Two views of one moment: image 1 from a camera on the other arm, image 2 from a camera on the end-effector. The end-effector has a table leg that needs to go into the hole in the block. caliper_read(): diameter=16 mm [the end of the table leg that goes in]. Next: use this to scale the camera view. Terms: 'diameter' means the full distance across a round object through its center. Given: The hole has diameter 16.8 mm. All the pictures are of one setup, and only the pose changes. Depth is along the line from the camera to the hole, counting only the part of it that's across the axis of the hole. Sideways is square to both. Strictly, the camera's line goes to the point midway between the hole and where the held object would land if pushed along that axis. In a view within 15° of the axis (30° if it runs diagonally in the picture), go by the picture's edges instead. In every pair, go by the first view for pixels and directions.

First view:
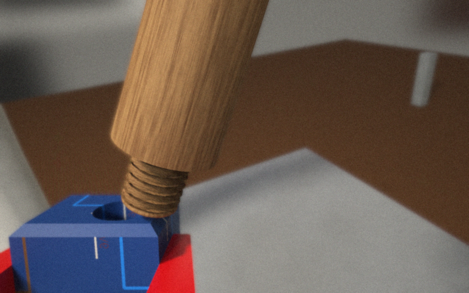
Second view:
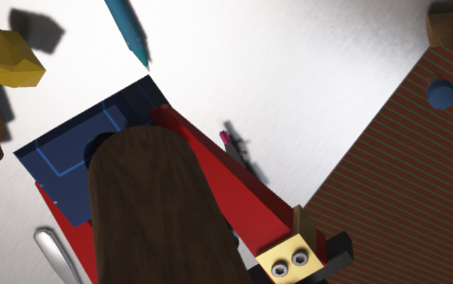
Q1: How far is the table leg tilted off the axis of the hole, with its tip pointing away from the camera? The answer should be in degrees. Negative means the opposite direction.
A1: +15

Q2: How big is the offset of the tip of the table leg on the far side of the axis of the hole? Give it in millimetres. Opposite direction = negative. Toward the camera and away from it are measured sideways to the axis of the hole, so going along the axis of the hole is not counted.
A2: -5.9
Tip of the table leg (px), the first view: [149, 202]
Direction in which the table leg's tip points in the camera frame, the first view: [-0.33, 0.89, 0.30]

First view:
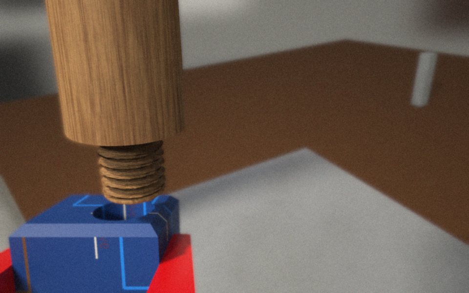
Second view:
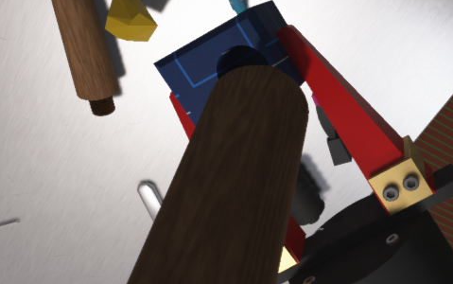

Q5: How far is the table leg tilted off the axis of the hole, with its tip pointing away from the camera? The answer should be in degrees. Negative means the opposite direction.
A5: +11

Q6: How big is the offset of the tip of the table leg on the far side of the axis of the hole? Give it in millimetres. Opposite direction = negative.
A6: -9.0
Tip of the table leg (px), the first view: [135, 190]
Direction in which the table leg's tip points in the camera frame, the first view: [-0.02, 0.93, 0.35]

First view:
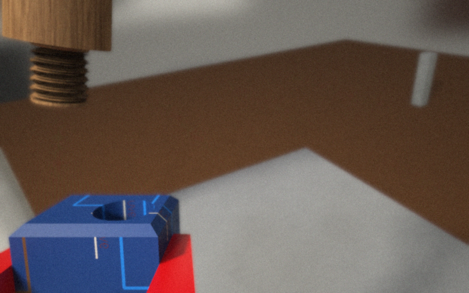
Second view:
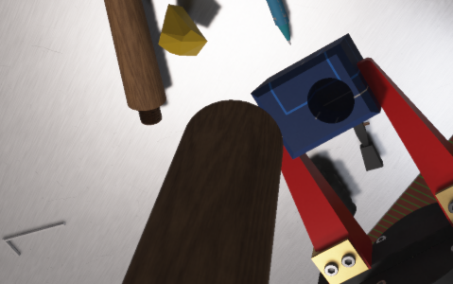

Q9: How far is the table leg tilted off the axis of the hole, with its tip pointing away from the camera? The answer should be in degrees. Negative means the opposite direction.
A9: +10

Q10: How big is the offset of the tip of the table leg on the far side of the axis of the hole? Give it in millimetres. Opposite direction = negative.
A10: +19.1
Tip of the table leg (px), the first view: [60, 102]
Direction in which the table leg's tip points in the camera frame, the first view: [-0.16, 0.95, 0.28]

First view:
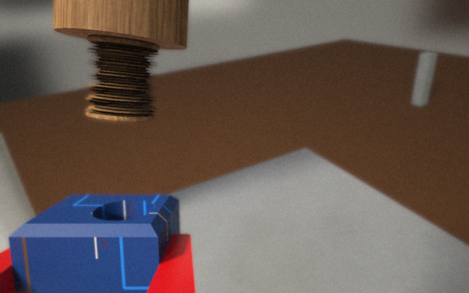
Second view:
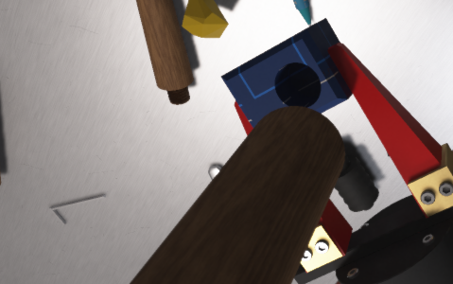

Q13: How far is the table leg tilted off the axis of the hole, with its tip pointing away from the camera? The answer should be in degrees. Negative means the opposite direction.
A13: +4

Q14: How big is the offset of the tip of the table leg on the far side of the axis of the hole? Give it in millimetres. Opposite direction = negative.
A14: -14.0
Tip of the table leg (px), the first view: [122, 117]
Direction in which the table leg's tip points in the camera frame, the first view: [-0.10, 0.98, 0.19]

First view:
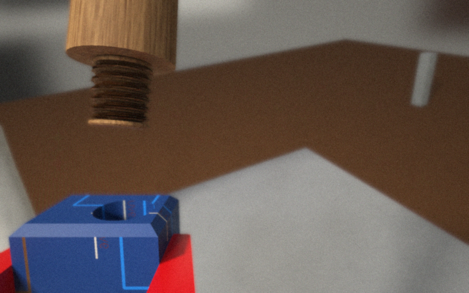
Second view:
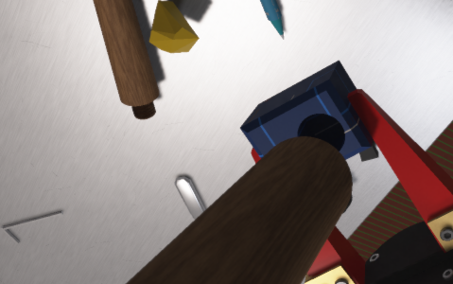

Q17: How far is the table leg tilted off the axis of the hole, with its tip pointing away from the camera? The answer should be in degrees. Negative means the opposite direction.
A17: -8

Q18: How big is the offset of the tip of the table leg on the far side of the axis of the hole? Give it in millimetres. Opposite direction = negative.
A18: -2.8
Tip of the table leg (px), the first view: [119, 127]
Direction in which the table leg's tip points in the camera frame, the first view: [-0.06, 1.00, -0.01]
